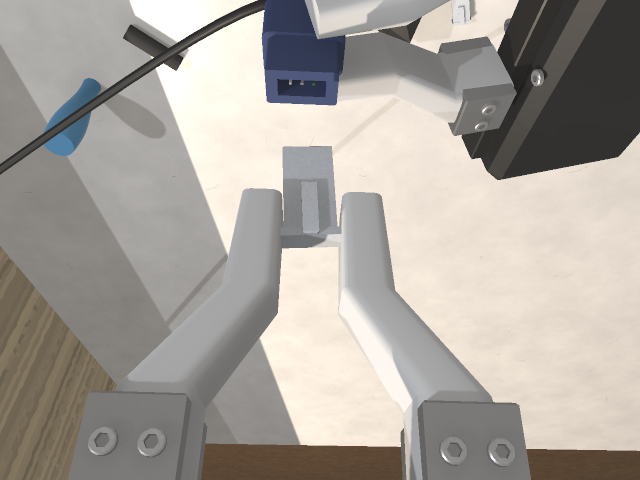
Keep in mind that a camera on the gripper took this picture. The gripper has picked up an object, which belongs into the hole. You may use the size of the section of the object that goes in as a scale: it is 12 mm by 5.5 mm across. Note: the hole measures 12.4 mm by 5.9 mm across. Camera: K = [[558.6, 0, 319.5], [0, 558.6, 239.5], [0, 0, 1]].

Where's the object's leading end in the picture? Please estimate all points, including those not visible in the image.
(307, 152)
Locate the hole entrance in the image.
(301, 88)
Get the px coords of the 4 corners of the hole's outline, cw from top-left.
(277, 79), (326, 81), (325, 97), (277, 95)
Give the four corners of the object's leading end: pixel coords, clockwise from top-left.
(282, 145), (331, 145), (330, 158), (283, 159)
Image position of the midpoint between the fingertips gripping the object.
(311, 212)
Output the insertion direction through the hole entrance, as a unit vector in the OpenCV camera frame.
[0.02, -0.89, 0.46]
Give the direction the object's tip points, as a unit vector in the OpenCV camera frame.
[-0.05, -0.87, 0.48]
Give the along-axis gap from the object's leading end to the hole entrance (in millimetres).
17.3
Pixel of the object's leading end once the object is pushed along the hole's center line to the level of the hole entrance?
(309, 98)
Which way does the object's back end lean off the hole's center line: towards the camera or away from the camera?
Towards
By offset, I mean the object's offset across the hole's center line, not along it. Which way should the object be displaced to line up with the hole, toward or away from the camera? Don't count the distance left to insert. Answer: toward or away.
toward
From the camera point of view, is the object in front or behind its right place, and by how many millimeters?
Behind, 3.6 mm
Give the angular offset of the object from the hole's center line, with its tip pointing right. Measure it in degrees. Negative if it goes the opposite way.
-4
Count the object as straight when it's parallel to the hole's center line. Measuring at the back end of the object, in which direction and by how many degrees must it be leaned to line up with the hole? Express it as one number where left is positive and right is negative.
+4°
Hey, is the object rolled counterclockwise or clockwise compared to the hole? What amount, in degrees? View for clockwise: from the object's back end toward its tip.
0°
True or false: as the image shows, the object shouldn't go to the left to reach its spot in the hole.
False
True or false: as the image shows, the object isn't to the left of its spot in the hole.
True
